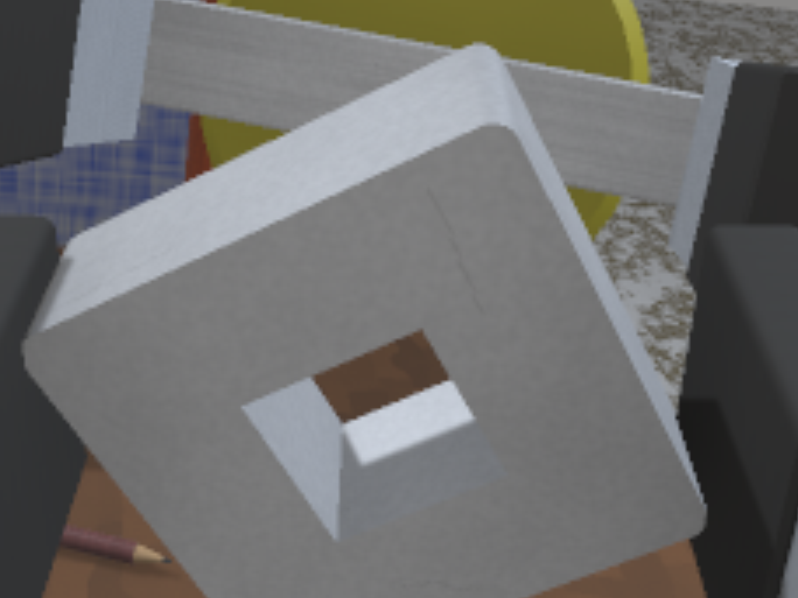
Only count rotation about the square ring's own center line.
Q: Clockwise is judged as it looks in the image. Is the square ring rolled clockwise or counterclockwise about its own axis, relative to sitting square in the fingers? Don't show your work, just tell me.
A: counterclockwise
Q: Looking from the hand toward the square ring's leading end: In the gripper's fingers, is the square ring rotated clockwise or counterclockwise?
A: counterclockwise
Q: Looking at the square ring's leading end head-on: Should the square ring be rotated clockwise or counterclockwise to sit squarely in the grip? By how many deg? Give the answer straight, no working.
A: 28° counterclockwise
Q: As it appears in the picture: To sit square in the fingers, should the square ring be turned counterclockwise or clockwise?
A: clockwise
